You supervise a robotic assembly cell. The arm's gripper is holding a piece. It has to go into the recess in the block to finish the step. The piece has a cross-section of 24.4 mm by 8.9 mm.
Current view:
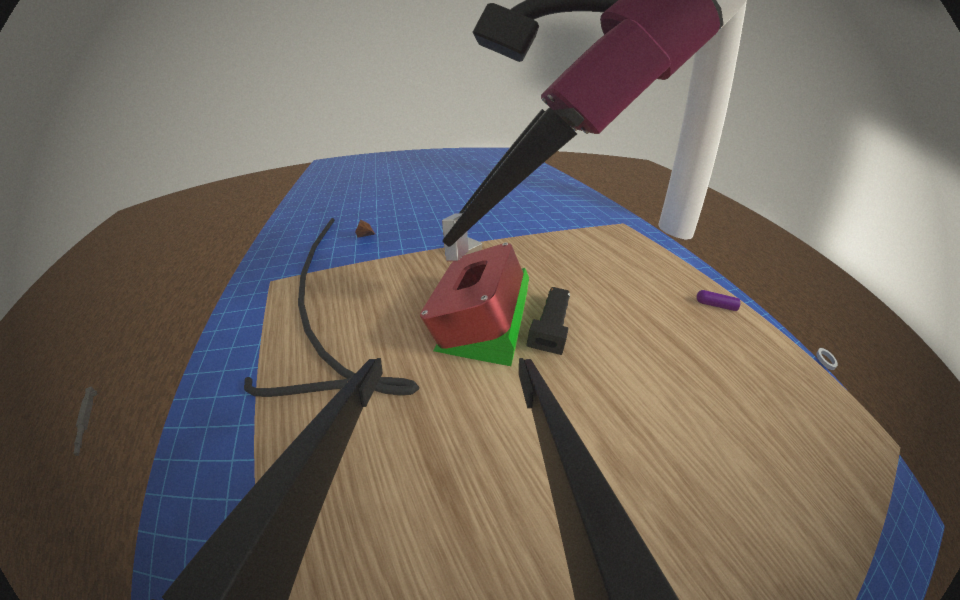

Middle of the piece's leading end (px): (457, 256)
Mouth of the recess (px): (470, 274)
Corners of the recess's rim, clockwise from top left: (466, 266), (486, 260), (475, 283), (453, 289)
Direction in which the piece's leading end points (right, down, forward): [0.06, 0.92, 0.39]
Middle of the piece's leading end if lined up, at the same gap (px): (463, 259)
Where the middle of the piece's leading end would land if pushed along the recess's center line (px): (464, 270)
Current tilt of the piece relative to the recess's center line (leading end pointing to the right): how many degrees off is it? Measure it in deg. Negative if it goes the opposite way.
-21
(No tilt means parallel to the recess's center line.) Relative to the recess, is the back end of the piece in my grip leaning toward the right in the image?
Yes
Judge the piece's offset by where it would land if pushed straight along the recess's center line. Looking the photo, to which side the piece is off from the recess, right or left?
Left
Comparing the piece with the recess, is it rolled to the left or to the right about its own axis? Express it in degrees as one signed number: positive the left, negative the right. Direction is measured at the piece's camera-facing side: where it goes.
0
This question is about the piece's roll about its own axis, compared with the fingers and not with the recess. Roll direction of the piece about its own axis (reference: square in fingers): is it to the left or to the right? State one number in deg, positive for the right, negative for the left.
-11
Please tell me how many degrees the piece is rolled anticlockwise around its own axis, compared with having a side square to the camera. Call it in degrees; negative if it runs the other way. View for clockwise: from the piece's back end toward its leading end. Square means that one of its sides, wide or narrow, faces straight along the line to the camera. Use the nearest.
-20
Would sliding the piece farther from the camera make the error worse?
Yes
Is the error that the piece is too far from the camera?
Yes
